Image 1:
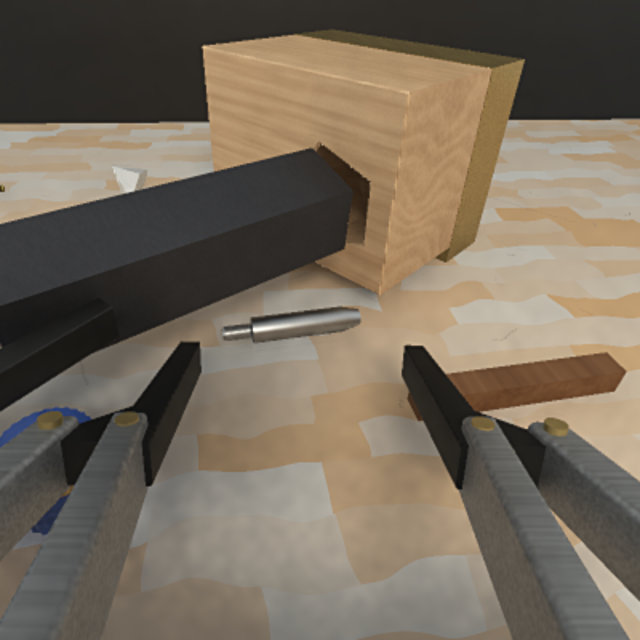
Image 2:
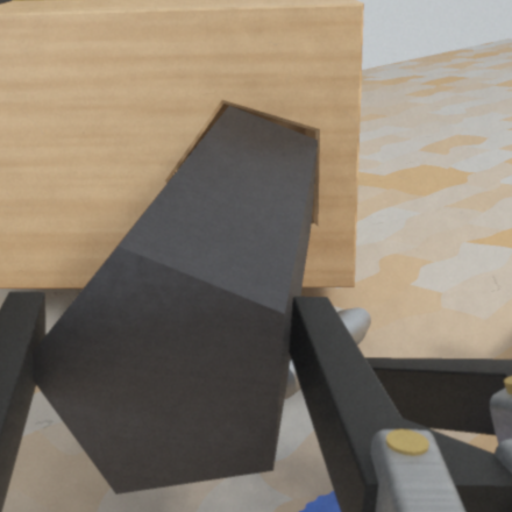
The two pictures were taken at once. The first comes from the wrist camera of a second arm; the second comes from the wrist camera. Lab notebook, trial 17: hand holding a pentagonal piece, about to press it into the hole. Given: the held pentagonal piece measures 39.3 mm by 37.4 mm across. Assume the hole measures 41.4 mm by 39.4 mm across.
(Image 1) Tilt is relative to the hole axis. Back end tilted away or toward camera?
away

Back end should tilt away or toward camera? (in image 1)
toward

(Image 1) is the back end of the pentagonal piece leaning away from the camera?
yes

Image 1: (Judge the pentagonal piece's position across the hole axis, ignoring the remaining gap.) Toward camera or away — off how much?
0.8 mm toward the camera.

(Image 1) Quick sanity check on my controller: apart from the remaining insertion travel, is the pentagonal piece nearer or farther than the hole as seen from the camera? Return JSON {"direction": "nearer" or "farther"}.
{"direction": "nearer"}

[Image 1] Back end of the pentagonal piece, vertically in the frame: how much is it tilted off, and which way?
4°, up

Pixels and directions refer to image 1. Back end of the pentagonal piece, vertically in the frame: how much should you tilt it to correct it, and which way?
4°, down

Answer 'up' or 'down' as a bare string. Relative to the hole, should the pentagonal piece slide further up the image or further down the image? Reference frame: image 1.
down

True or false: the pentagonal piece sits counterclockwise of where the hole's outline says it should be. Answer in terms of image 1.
False.

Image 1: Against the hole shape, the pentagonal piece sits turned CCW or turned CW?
CW

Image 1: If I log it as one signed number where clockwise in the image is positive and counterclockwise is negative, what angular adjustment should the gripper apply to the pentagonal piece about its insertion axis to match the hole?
-3°
